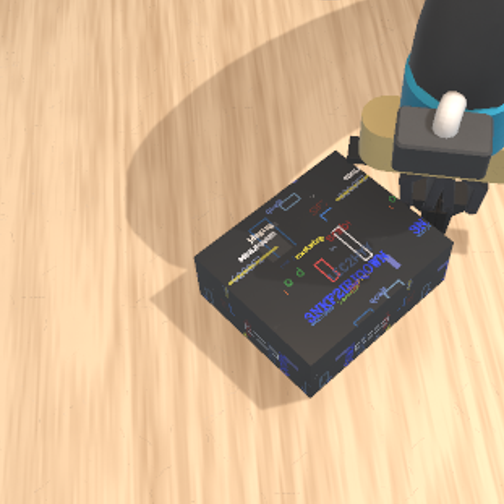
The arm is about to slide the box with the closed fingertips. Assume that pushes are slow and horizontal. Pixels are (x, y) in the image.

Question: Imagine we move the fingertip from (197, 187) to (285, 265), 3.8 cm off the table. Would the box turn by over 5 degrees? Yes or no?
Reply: Yes
